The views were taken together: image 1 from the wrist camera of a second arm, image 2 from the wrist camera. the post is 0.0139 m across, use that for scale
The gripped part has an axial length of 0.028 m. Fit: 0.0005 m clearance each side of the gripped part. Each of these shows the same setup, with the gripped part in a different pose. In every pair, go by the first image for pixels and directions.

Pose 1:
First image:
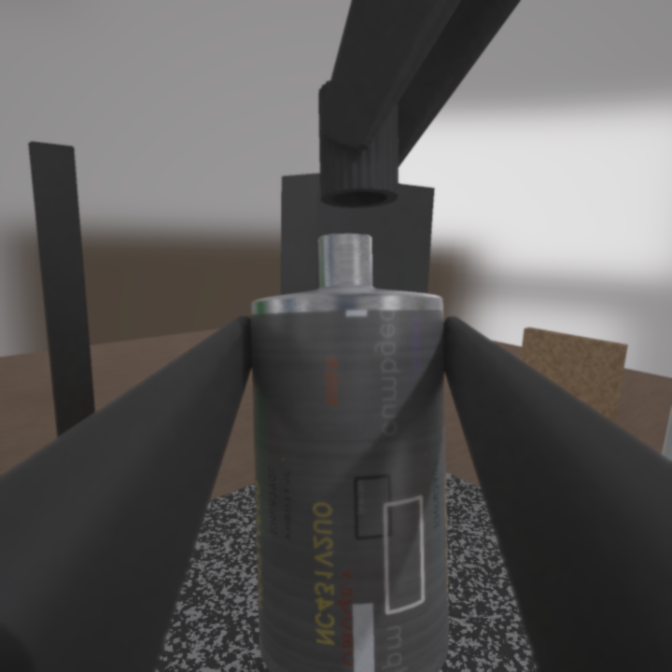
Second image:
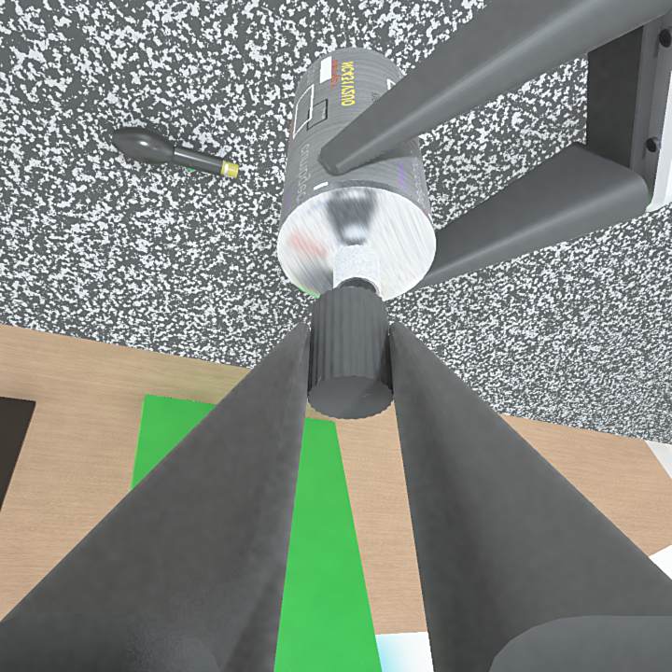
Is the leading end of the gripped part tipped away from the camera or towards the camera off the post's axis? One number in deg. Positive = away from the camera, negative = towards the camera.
0
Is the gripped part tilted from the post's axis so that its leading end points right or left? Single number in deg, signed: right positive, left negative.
0
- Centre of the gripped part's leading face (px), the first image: (359, 198)
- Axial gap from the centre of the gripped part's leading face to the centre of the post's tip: 10.3 mm

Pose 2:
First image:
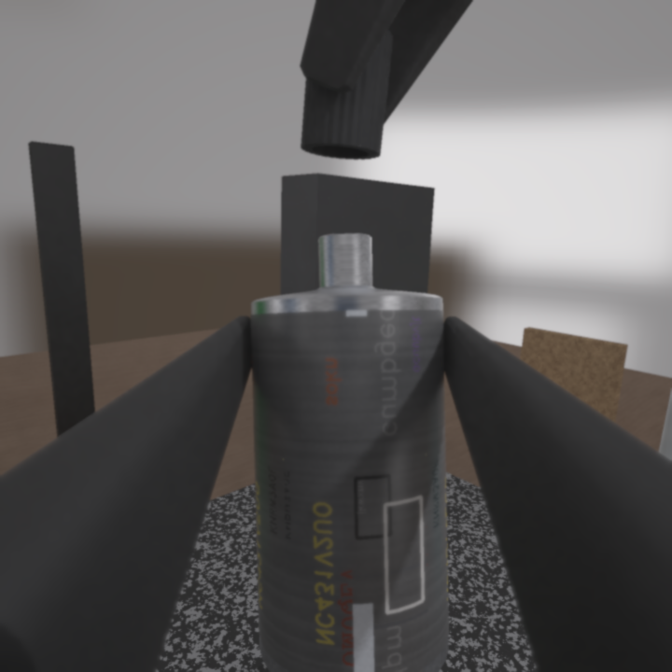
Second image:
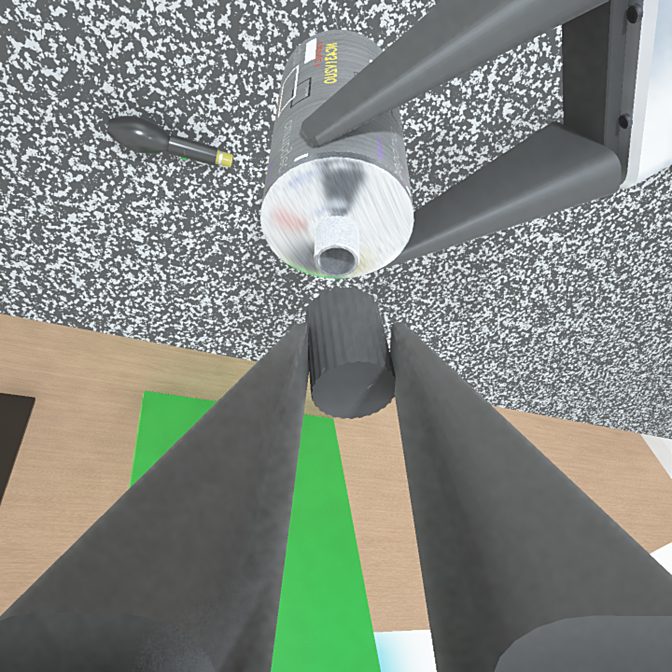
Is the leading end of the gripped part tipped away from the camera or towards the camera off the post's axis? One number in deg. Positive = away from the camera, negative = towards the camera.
9
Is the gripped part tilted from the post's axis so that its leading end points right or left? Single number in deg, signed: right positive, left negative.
-7
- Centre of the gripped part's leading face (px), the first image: (340, 152)
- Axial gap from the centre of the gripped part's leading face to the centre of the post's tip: 21.7 mm
